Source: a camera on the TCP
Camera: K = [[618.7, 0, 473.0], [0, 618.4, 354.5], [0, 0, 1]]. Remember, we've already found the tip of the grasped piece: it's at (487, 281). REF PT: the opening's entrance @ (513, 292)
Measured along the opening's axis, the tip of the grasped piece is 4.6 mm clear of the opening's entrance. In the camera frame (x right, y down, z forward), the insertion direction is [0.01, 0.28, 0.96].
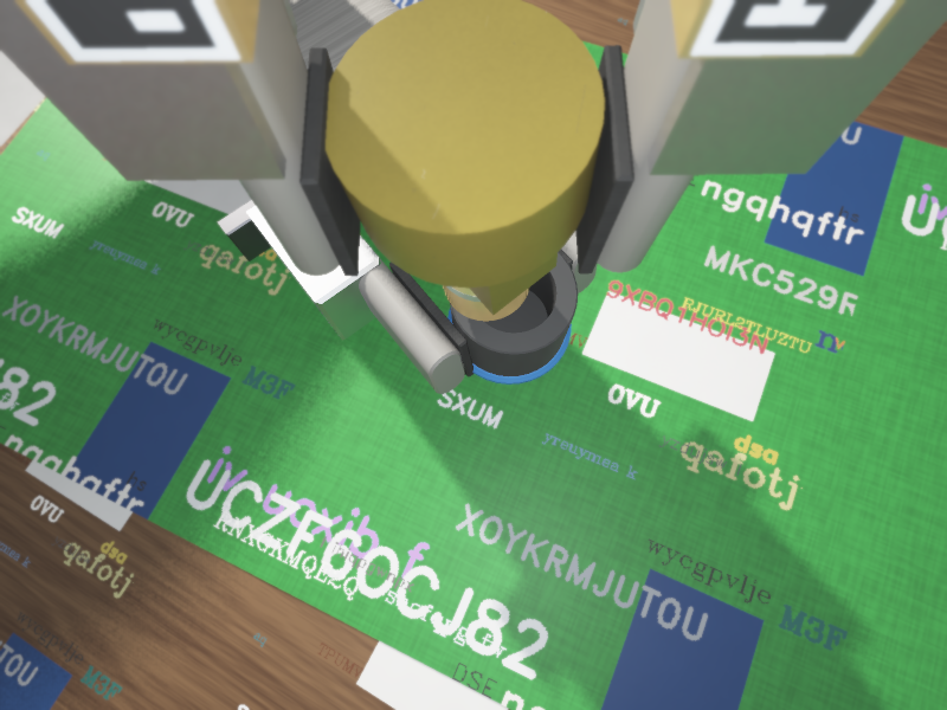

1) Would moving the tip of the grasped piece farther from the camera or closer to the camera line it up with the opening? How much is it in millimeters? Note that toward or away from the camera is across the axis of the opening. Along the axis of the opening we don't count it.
closer, 0.2 mm
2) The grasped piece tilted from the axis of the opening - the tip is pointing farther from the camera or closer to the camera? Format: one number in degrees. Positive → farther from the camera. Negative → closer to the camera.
0
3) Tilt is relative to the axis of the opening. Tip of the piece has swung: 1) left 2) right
2
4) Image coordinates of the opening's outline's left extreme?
(470, 288)
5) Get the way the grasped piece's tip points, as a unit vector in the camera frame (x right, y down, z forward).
[0.08, 0.28, 0.96]
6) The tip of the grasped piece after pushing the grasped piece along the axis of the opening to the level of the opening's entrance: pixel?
(486, 289)
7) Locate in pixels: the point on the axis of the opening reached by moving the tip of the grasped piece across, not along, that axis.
(514, 284)
